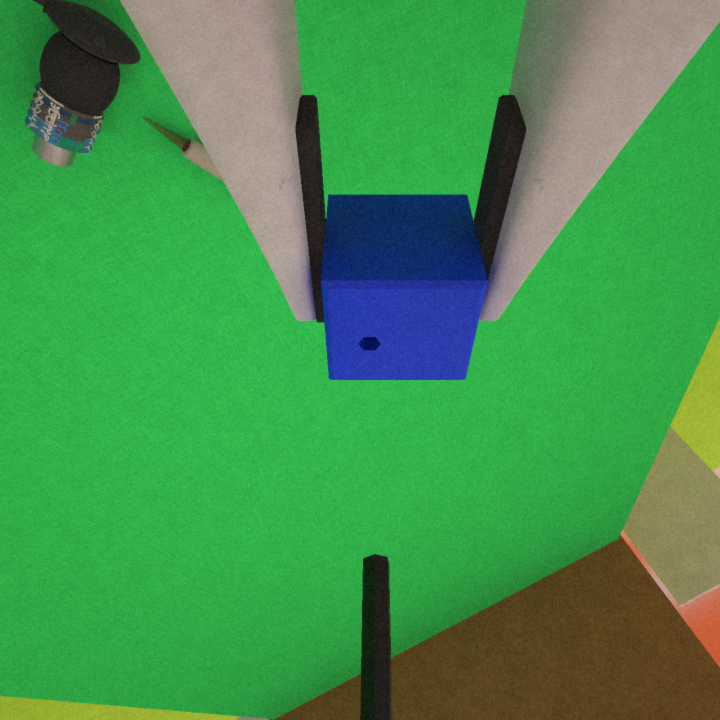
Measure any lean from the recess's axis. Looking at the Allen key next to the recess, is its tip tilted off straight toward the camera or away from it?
Its tip is tilted off away from the camera.
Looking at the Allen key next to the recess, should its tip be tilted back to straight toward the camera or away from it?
Its tip should be tilted back toward the camera.
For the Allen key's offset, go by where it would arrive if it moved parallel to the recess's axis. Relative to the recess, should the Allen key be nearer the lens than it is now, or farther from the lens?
Farther
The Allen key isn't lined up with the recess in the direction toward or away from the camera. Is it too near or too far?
Too near
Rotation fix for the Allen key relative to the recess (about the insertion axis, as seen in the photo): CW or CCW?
CCW
